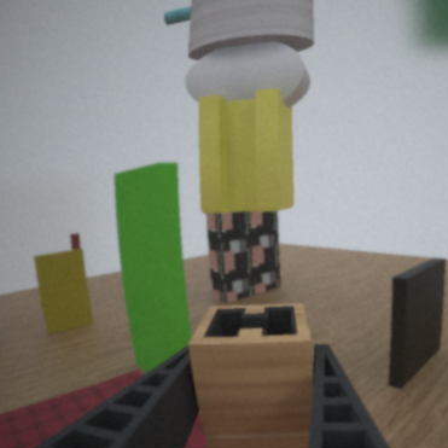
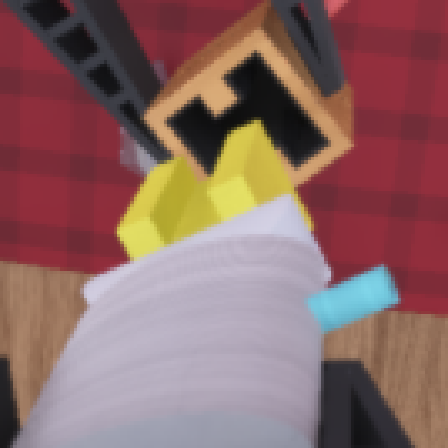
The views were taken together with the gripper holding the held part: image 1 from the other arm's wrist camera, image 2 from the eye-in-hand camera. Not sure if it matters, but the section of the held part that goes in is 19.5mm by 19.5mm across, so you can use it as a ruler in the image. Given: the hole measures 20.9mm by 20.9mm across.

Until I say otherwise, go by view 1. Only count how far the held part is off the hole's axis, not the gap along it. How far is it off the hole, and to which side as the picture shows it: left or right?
1.2 mm to the right
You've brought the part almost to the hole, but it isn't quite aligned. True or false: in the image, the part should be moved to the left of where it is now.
True
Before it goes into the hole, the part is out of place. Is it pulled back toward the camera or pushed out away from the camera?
Pushed out
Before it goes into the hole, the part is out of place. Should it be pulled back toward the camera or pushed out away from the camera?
Pulled back
